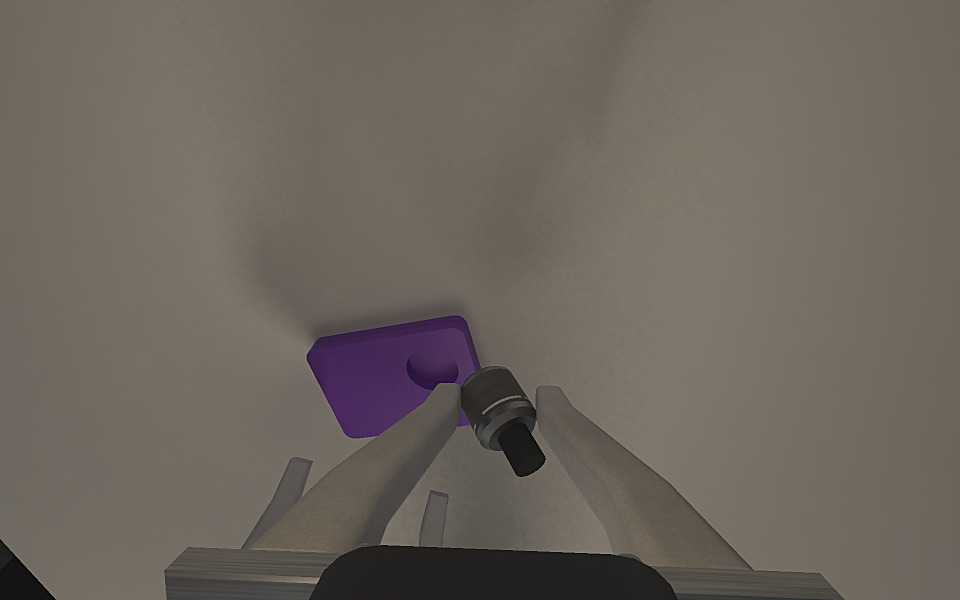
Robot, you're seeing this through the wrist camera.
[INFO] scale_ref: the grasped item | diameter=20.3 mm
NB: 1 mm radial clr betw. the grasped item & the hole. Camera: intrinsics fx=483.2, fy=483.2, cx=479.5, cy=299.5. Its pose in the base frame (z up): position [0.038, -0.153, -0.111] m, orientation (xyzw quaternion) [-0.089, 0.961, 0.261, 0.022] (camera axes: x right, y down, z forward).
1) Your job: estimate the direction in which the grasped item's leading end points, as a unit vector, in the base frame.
[0.51, -0.10, -0.85]
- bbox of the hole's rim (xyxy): [406, 348, 458, 390]
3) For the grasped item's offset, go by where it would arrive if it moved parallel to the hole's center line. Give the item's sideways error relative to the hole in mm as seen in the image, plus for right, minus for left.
+19.9 mm
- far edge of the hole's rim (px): (428, 389)
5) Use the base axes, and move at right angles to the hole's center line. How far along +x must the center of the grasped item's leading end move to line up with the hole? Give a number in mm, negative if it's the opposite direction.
20.6
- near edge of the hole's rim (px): (436, 349)
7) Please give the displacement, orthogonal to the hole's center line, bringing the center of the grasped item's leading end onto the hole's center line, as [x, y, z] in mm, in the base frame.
[20.6, 24.4, 0.0]
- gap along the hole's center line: 31.8 mm
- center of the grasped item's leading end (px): (483, 383)
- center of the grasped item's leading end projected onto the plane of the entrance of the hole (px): (489, 332)
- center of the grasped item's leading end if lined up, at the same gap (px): (417, 423)
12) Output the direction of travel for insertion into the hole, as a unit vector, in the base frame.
[0.00, 0.00, -1.00]
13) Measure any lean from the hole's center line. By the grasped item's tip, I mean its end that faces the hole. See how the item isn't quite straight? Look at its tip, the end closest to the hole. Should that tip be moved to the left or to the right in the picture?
Right
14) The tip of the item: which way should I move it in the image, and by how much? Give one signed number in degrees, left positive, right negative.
-31.1°
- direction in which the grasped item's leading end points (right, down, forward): [-0.41, -0.60, 0.68]
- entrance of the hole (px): (432, 370)
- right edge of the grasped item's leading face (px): (503, 379)
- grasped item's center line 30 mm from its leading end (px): (524, 455)
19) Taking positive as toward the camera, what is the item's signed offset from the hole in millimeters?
+25.0 mm
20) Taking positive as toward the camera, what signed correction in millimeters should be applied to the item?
-25.0 mm
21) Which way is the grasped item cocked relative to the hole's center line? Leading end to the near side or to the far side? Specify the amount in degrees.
near side, 5.7°
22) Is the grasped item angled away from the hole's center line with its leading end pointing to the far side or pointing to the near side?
near side
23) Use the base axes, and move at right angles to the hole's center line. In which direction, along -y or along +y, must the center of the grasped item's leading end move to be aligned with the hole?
+y
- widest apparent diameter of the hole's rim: 53 px
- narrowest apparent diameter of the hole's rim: 41 px
